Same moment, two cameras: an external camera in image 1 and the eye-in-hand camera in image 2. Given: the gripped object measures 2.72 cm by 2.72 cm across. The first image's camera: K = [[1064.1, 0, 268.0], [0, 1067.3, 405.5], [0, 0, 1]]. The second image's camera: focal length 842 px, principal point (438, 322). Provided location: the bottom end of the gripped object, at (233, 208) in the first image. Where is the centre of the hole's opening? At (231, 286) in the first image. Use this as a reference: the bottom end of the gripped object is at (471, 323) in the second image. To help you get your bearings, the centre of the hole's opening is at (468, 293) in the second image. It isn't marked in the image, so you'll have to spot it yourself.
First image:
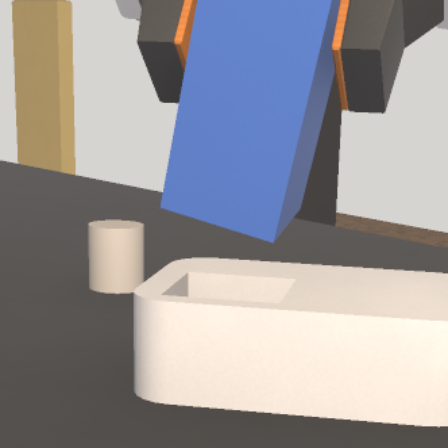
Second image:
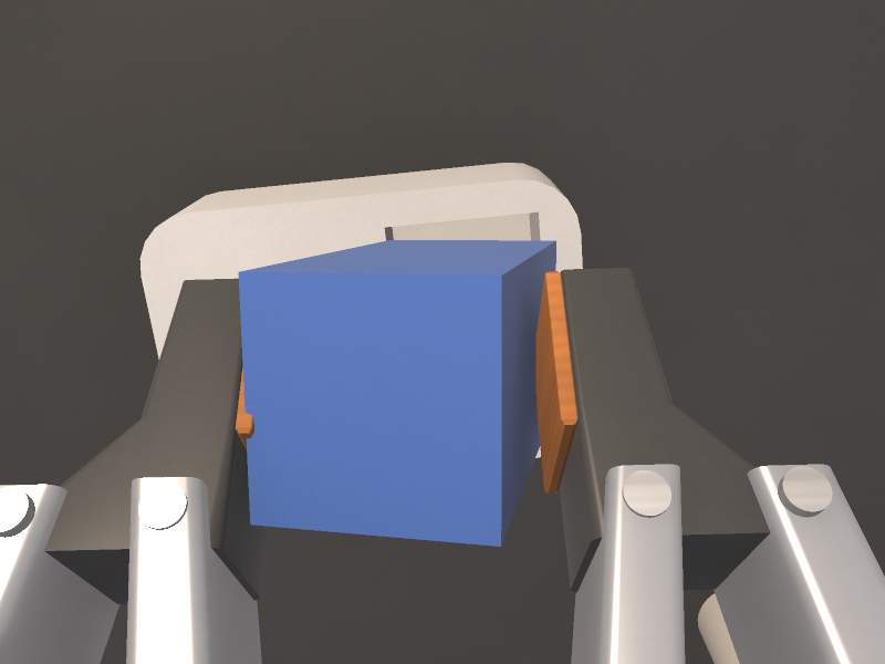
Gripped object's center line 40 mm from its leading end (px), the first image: (270, 35)
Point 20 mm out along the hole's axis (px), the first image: (233, 203)
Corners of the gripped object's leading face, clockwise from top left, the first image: (160, 207), (197, 176), (300, 208), (273, 243)
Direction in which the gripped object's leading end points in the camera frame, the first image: [-0.22, 0.84, 0.50]
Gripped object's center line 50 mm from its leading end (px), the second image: (381, 396)
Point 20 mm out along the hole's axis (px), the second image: (472, 327)
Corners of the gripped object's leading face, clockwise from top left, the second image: (390, 240), (556, 240), (554, 408), (393, 400)
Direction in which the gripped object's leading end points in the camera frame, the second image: [0.23, -0.15, 0.96]
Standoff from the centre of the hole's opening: 19 mm
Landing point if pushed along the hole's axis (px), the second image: (467, 292)
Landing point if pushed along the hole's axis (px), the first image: (231, 287)
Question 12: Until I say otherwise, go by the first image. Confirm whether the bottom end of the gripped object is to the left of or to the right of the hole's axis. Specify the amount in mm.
0 mm
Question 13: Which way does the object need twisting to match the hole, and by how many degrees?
Counterclockwise, 4°
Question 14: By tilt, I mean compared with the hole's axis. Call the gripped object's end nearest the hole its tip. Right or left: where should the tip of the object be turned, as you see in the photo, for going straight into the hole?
right
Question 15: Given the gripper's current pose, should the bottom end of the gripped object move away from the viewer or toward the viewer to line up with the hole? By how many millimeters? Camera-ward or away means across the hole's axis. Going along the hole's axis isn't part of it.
0 mm
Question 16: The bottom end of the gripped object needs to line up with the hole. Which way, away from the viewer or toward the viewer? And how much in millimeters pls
0 mm
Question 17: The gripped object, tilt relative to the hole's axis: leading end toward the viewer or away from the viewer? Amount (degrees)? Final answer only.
Away, 12 deg
